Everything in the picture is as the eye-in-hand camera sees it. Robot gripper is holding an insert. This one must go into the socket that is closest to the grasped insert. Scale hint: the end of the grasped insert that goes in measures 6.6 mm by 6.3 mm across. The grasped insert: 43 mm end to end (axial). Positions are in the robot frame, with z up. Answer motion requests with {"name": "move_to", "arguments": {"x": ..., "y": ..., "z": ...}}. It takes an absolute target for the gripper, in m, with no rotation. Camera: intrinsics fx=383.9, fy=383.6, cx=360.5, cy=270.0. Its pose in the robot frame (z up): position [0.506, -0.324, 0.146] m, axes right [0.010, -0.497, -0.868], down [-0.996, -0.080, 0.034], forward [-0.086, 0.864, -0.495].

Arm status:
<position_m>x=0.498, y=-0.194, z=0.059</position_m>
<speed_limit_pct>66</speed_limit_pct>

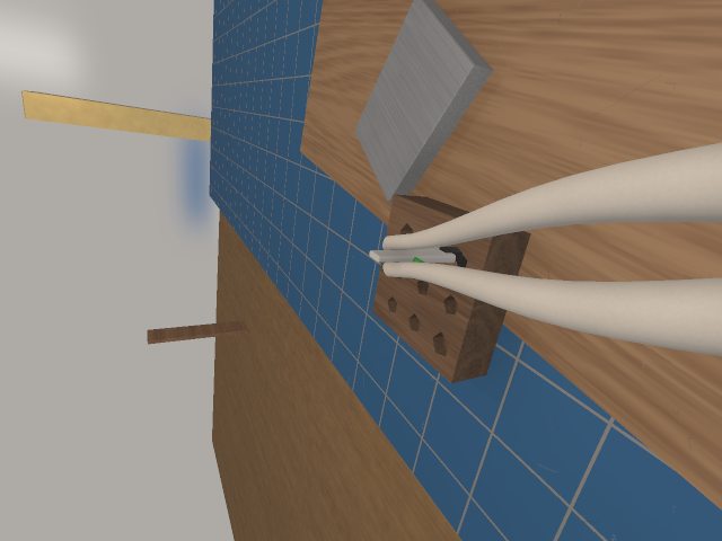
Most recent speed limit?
66%
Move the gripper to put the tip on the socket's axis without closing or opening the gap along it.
{"name": "move_to", "arguments": {"x": 0.494, "y": -0.194, "z": 0.059}}
